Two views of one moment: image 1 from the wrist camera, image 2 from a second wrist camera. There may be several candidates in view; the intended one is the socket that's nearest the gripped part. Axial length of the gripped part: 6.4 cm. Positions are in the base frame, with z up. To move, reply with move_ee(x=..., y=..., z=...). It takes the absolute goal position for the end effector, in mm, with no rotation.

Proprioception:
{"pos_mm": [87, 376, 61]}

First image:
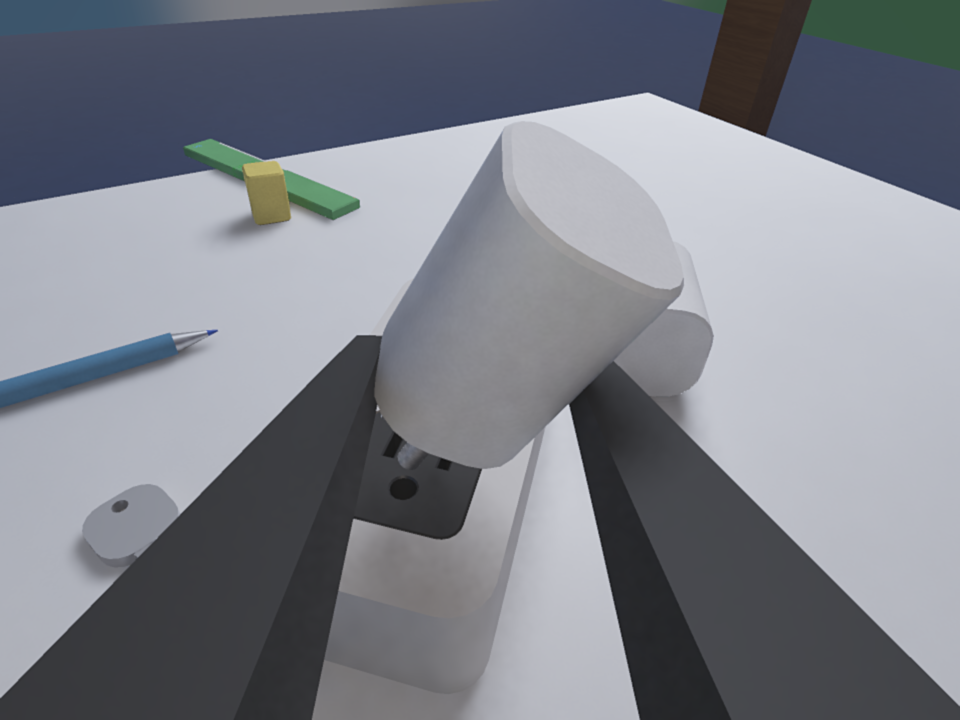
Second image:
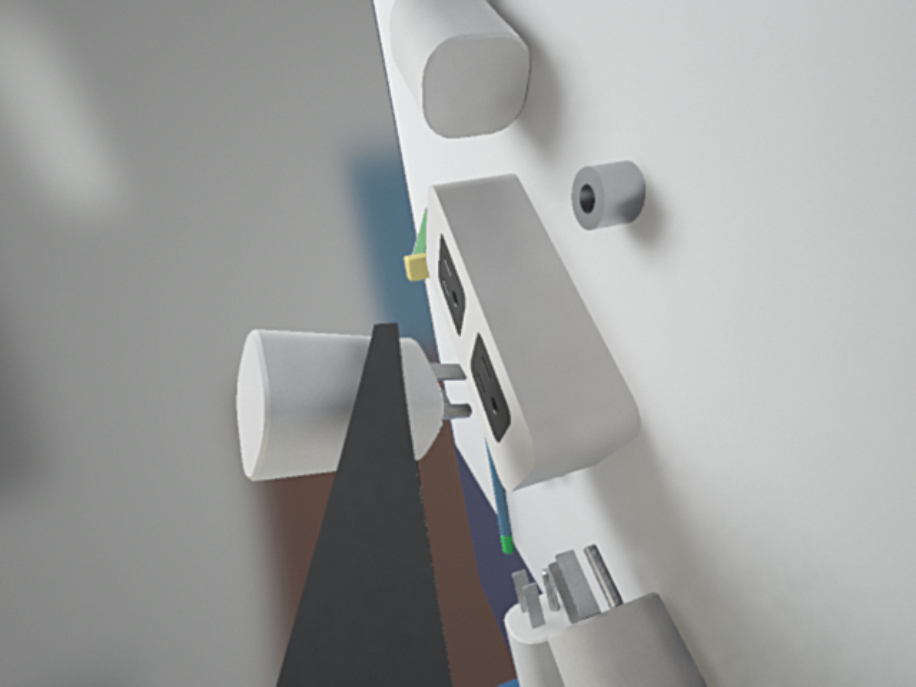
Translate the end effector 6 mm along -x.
move_ee(x=81, y=376, z=61)
